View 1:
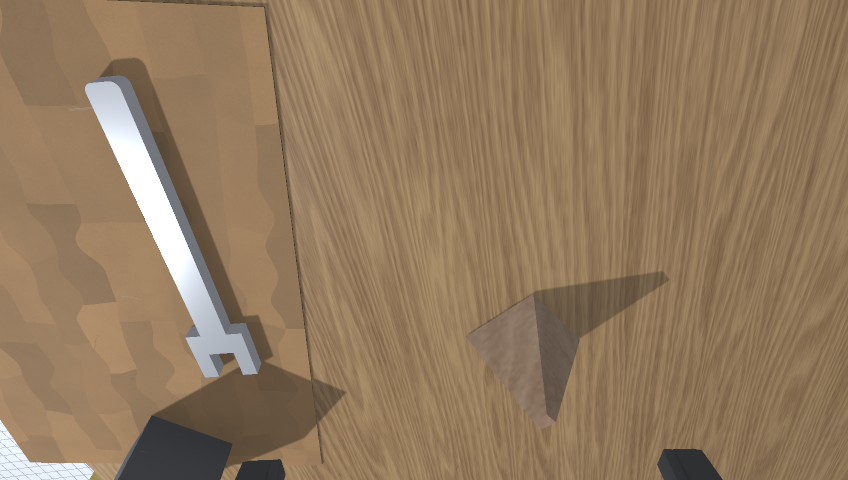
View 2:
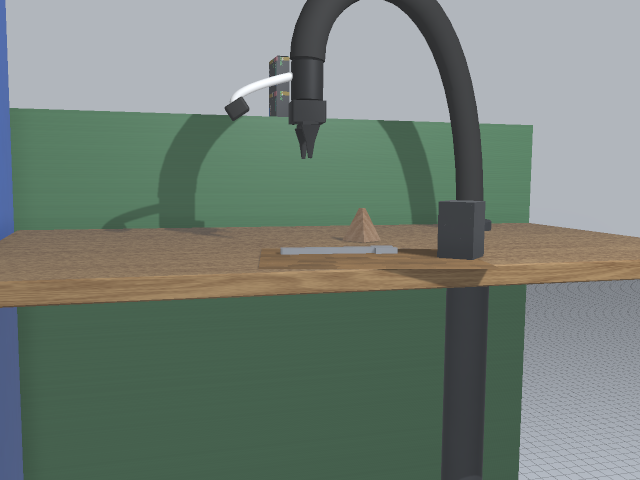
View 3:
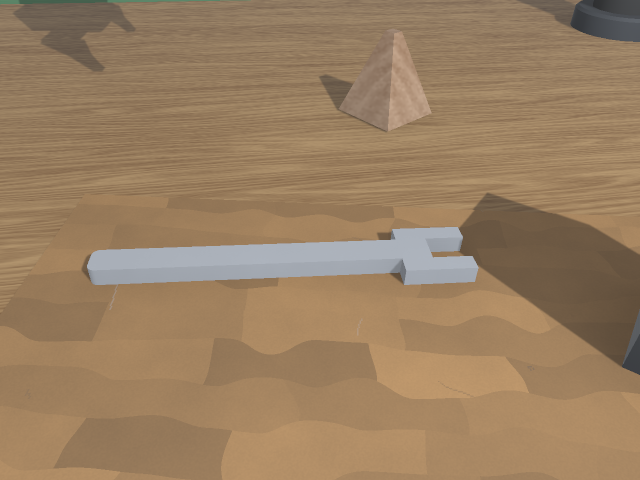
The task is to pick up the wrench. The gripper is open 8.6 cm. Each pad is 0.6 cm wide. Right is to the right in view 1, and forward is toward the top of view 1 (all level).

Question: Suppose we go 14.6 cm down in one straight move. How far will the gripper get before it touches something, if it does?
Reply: About 14.0 cm
